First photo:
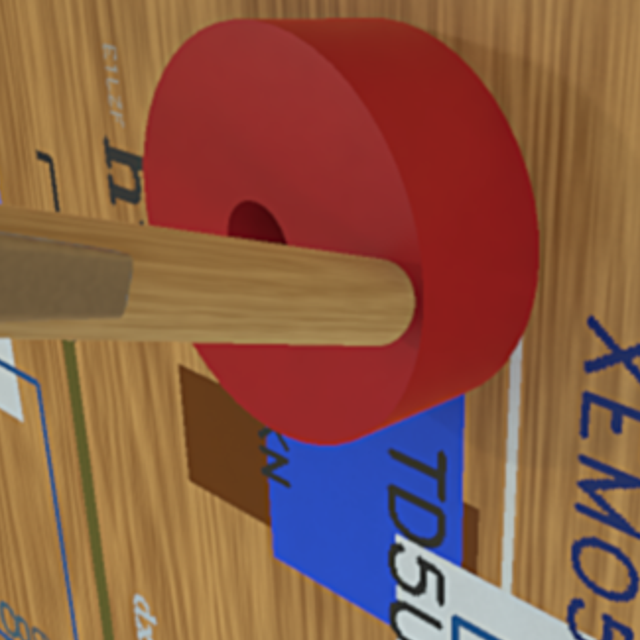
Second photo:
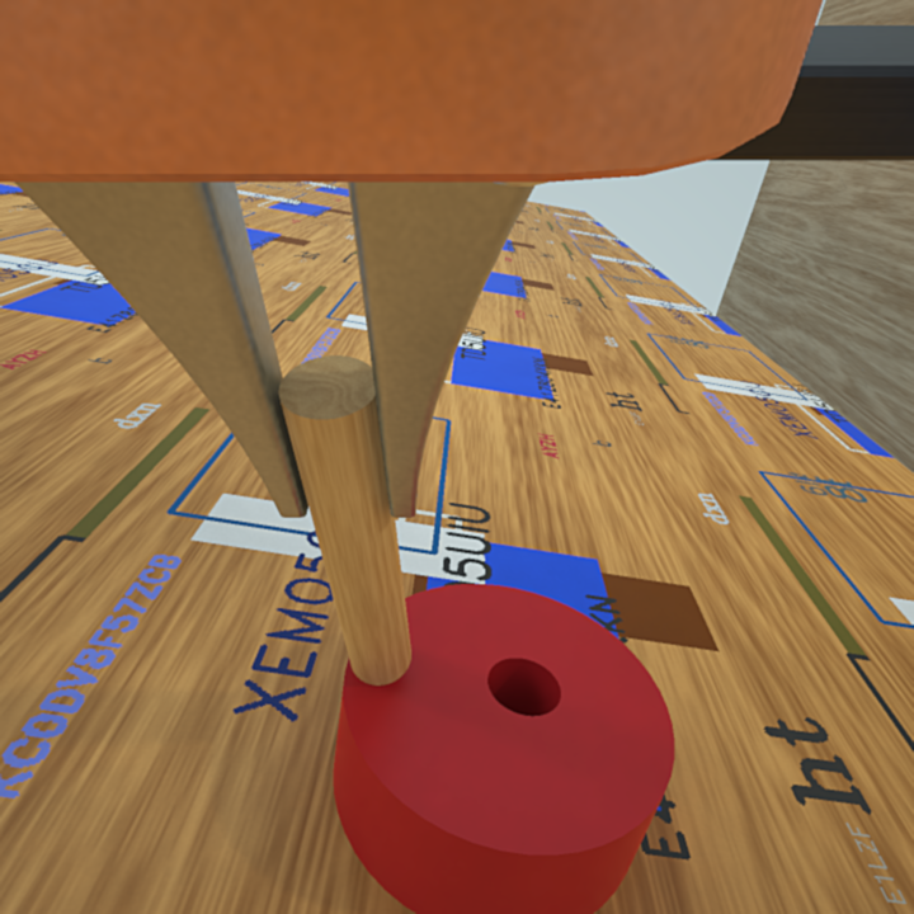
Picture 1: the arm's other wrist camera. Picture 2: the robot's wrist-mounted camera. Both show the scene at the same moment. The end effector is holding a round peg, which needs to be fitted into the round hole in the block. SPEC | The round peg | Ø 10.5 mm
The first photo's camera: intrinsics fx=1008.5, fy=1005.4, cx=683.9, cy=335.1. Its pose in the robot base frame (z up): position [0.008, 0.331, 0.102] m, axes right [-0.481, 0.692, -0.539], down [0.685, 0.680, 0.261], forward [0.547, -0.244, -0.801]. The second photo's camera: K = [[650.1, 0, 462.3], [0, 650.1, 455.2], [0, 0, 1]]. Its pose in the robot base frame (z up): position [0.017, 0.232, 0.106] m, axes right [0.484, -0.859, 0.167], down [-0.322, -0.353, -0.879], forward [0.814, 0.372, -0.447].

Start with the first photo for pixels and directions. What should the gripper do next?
Tilt the round peg's rear end 14° toward the bottom of the picture and 16° to the far side, pivoting on its leading end. Move the round peg 10.3 mm toward the top of the picture and 23.4 mm to the far side. Then push it straight in.
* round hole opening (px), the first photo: (257, 248)
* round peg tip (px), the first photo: (377, 302)
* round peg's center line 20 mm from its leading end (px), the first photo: (254, 292)
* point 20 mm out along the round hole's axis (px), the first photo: (109, 281)
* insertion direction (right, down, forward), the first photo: [0.54, -0.26, 0.80]
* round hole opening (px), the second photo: (524, 685)
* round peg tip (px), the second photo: (381, 655)
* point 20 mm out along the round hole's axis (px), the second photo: (550, 596)
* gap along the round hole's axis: 2.0 mm
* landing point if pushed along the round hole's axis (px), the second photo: (379, 664)
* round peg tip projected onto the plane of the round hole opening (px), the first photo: (390, 298)
